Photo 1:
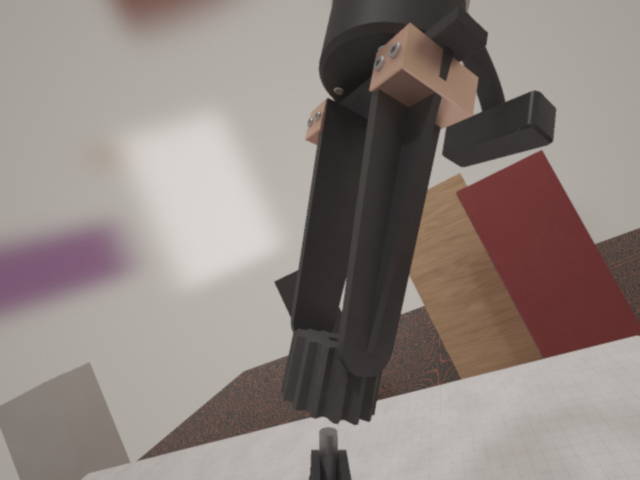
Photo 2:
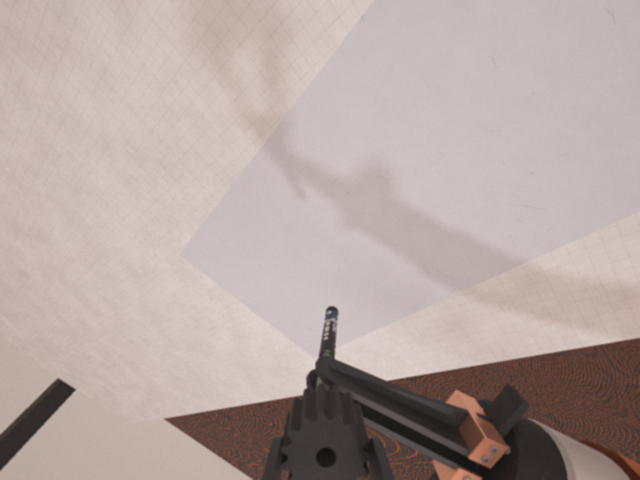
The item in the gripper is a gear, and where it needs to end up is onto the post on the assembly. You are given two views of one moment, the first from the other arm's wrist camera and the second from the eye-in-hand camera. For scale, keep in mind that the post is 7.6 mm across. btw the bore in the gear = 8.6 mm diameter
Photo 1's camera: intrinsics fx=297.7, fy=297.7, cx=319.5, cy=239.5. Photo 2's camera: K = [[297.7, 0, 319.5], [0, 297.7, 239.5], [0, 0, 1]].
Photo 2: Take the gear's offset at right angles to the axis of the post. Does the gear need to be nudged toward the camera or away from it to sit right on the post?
Toward it
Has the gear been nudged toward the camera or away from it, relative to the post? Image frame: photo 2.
Away from it
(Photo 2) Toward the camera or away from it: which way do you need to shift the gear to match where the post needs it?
Toward
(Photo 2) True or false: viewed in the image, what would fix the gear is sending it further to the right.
False
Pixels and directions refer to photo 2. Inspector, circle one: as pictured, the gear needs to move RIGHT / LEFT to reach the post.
Left
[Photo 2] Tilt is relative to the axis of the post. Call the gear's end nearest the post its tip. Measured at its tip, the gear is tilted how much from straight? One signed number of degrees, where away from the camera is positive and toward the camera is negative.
+11°
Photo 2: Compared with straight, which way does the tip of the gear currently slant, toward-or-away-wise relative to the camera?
Away from the camera
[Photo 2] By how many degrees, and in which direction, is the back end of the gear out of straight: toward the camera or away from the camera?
11°, toward the camera
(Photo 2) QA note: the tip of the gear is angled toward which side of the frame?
Left
